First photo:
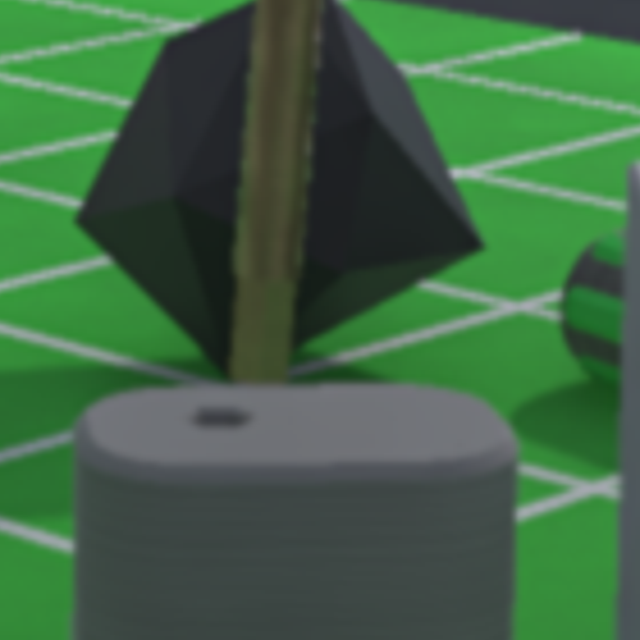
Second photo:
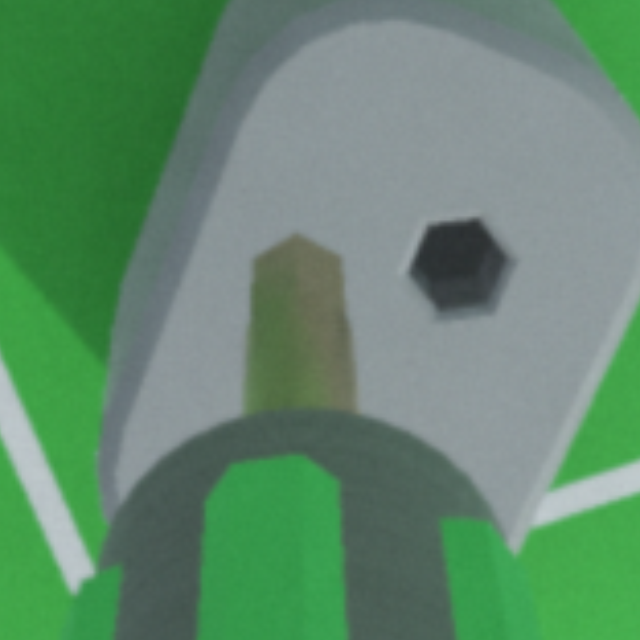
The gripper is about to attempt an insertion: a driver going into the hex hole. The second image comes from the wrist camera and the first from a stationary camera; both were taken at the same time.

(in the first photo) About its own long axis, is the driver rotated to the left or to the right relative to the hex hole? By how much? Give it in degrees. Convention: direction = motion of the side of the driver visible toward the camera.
24° right

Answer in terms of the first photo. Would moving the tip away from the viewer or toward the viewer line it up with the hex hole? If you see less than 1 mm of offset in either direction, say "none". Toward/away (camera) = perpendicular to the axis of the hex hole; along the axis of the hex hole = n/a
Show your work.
The first photo: tip at [258, 379], hex hole at [217, 416]
The second photo: tip at [297, 281], hex hole at [458, 267]
Let g be the gap along the axis, d the offset away from the first photo's camera, and s the offset to the right in the first photo
s ≈ 3.7 mm
In the first photo it looks 3.4 mm out along the axis: 0.96 g + 0.28 d = 3.4
In the second photo it looks -9.0 mm across the axis (right is positive): 0.67 d - 0.74 s = -9.0
Solving: g = 6.3 mm, d = -9.3 mm
=> Away

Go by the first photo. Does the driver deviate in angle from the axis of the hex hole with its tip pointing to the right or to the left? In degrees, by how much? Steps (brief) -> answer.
Tip at [258, 379]
30 mm back along its center line: [284, 59]
If it were straight, that would be at [262, 58]
The difference has a component of 21.6 px to the right
At about 10.98 px/mm, that's 21.6 / 10.98 = 2.0 mm
Its tail end leans asin(2.0 / 30) = 4° that way, so its tip points to the left
=> 4° left

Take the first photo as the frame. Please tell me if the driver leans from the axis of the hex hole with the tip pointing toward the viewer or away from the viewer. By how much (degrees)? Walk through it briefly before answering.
If it were straight, the driver would be seen about 74° from end-on
It's seen about 75° from end-on
Its tail end leans 75 - 74 = 1° away from the viewer, so its tip points toward the viewer
=> 1° toward
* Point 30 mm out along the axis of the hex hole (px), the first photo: [221, 104]
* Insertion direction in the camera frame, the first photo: [-0.01, 0.99, 0.12]
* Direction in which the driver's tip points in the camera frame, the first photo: [-0.08, 0.99, 0.11]
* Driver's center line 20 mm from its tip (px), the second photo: [301, 417]
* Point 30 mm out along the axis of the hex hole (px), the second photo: [514, 436]
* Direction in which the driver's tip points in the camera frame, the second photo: [-0.04, -0.55, 0.83]
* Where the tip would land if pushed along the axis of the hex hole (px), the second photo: [294, 251]
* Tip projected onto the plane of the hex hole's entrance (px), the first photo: [257, 445]

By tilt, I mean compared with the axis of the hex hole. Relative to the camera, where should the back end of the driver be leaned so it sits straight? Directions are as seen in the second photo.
Toward the camera
